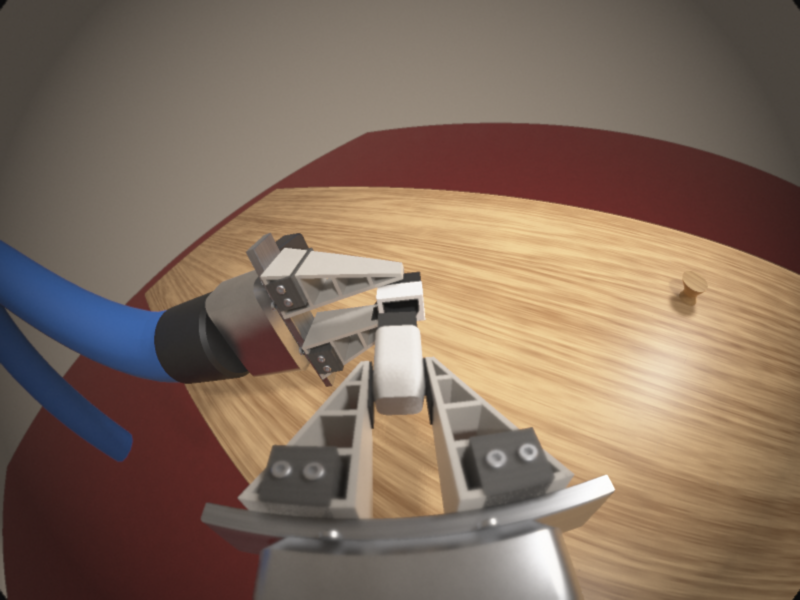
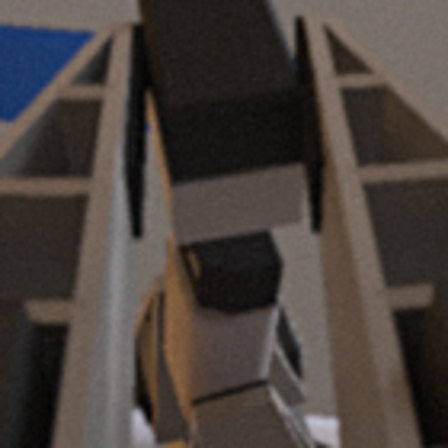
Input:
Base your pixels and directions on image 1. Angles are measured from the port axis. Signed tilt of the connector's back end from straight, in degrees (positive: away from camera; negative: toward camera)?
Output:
+4°

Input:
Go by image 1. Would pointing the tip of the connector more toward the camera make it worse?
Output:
Yes

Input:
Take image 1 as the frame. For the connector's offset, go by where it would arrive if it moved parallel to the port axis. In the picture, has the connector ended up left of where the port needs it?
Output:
Yes

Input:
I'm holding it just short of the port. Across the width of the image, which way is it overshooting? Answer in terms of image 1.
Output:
To the left.

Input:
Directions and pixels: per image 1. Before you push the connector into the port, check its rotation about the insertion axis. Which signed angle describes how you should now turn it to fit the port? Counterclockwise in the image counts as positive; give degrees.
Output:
+5°

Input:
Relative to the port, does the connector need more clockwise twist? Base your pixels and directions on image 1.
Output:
No.
